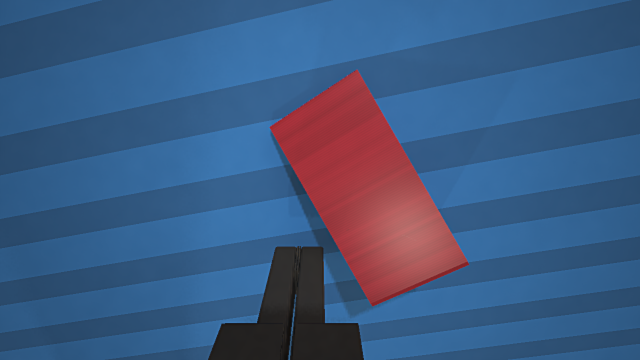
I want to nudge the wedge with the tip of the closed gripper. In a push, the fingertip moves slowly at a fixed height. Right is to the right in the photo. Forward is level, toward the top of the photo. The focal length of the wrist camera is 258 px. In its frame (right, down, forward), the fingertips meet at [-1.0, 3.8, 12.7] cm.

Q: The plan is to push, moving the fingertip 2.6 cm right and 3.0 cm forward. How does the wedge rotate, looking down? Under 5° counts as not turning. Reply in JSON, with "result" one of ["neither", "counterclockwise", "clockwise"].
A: {"result": "clockwise"}

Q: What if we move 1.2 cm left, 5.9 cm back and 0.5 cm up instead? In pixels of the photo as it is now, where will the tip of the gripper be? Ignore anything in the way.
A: [280, 346]

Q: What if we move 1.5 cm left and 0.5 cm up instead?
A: [267, 264]

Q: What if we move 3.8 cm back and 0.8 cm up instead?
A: [300, 325]
